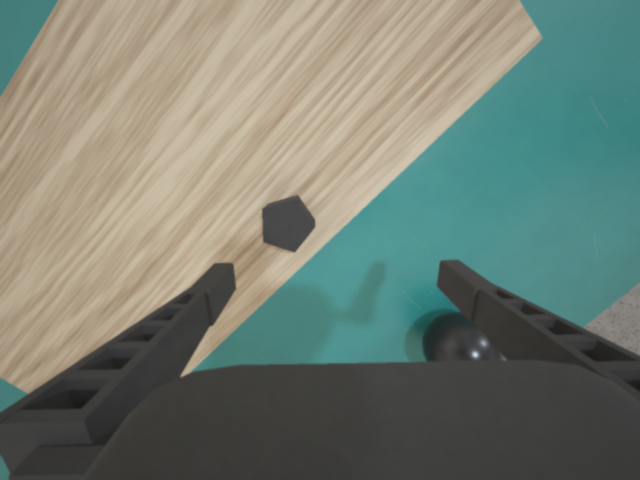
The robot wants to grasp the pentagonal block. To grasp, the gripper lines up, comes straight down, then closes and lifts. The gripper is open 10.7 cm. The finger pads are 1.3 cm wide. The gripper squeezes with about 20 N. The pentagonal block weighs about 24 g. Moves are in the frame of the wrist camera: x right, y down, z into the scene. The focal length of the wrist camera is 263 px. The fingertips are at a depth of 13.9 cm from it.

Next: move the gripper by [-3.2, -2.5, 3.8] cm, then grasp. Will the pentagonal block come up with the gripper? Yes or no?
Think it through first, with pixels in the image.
Open fingertips: [206, 232] and [365, 230]
Their height above the table: 3.6 cm
Way in: clear.
Between the pads: nothing. They close 1.0 cm short of it.
Answer: No

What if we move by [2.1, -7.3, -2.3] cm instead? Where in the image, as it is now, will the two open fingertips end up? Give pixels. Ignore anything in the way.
[265, 117] and [506, 115]

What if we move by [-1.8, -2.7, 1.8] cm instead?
[215, 226] and [394, 224]

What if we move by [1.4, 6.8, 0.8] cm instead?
[265, 396] and [456, 393]

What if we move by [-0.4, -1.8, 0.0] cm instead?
[228, 241] and [430, 239]

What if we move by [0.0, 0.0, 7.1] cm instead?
[263, 264] and [398, 262]

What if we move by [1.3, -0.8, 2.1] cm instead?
[268, 257] and [443, 255]

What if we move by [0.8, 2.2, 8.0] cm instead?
[275, 290] and [404, 288]

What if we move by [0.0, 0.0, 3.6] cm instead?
[252, 269] and [413, 266]
